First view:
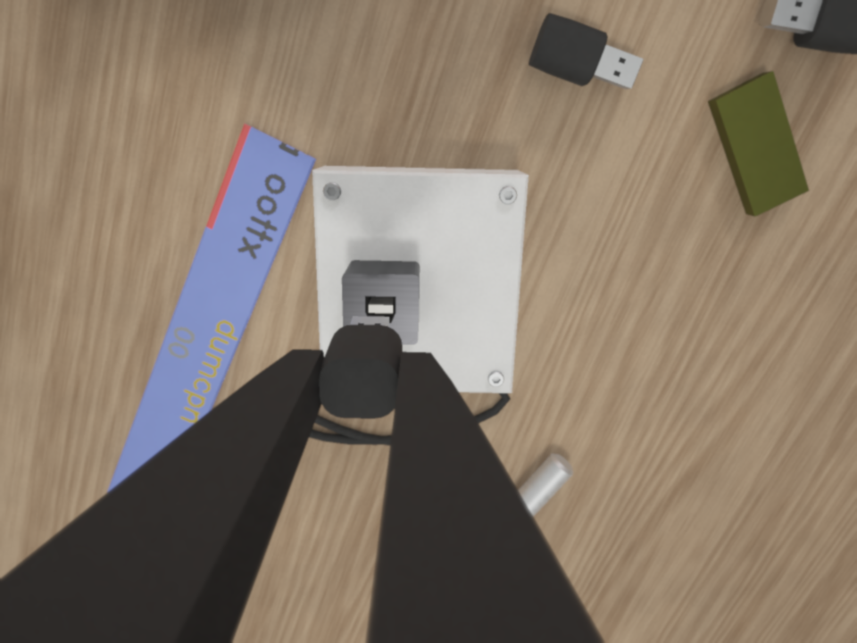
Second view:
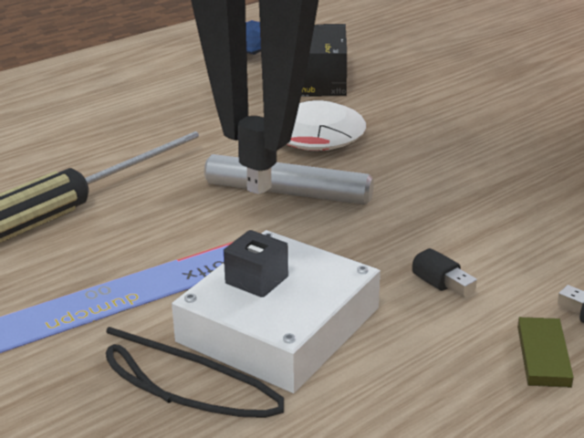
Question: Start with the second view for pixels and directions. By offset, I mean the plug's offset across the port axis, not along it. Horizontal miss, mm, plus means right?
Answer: 1.9 mm

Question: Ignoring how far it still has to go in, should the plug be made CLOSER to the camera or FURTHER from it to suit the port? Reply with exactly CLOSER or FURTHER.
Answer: CLOSER

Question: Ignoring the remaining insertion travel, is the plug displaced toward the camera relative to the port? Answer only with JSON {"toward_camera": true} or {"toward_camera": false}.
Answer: {"toward_camera": false}
